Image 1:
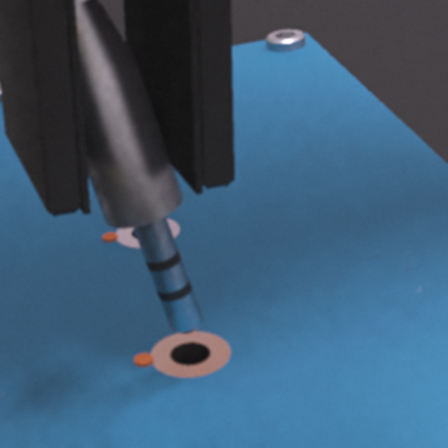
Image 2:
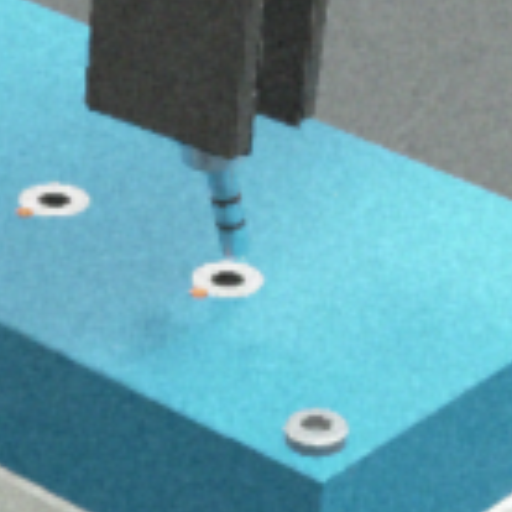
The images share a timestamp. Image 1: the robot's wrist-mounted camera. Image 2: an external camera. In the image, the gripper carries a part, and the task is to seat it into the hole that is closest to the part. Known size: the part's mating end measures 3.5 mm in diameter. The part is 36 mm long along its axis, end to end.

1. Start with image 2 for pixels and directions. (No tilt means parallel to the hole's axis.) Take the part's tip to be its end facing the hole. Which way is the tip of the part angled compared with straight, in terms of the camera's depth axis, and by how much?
Away from the camera, 5.0°
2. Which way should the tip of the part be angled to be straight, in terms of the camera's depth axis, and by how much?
Toward the camera, 5.0°
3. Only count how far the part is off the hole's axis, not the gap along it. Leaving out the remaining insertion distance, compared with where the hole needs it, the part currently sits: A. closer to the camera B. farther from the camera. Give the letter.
A
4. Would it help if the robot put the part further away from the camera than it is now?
Yes
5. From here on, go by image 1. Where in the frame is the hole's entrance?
x=190, y=354
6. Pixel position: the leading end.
x=188, y=327
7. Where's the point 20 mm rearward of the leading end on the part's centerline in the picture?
x=124, y=154
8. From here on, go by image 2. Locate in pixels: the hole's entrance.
x=227, y=279
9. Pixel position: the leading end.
x=236, y=253
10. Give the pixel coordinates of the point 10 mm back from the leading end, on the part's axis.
x=222, y=182
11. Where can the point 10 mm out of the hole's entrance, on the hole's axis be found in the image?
x=228, y=205
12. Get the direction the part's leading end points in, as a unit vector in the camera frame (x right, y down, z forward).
[0.06, 0.76, 0.64]
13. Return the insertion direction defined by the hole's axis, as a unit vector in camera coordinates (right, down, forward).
[-0.11, 0.83, 0.55]
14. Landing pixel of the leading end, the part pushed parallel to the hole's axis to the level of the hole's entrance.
x=236, y=283
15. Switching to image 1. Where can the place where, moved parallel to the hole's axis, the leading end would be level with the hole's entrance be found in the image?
x=193, y=361
